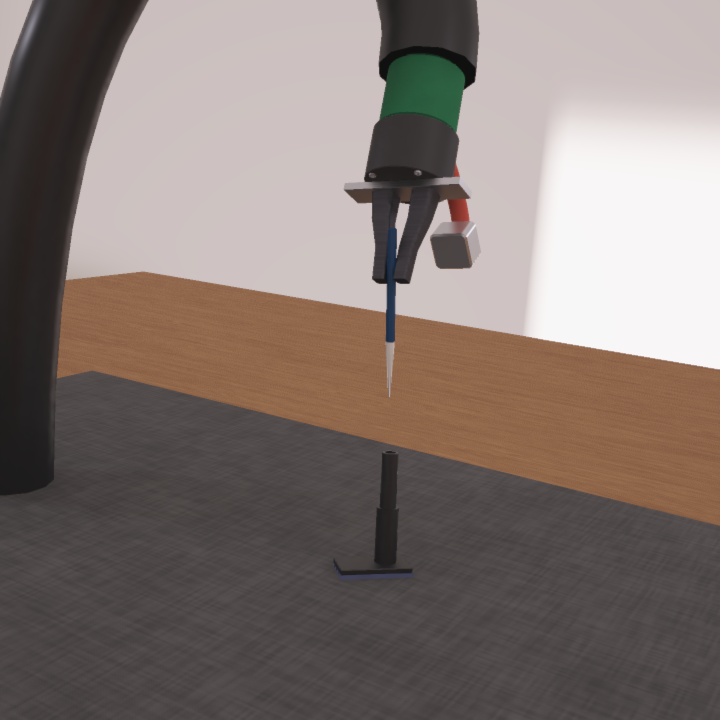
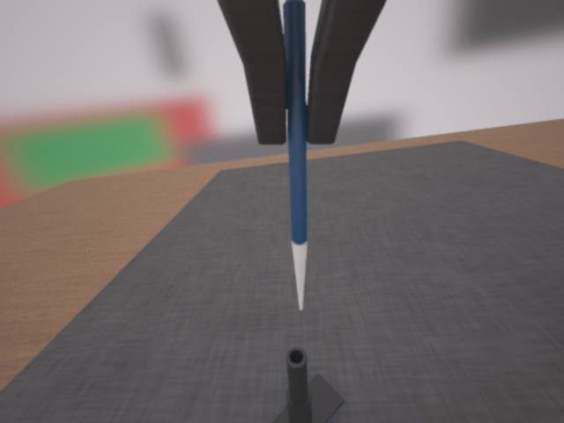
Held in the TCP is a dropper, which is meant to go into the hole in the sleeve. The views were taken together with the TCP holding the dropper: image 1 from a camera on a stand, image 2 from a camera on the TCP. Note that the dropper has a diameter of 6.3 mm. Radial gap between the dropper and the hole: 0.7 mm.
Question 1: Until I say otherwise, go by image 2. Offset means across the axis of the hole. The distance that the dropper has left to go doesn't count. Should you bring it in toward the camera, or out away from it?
Out away from it
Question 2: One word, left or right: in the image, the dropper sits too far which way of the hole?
right
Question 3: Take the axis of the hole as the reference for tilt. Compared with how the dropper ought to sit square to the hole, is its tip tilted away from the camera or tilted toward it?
Toward it
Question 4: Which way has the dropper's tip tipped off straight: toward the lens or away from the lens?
Toward the lens, by 2°.
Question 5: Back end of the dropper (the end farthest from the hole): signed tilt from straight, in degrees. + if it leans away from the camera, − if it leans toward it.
2°
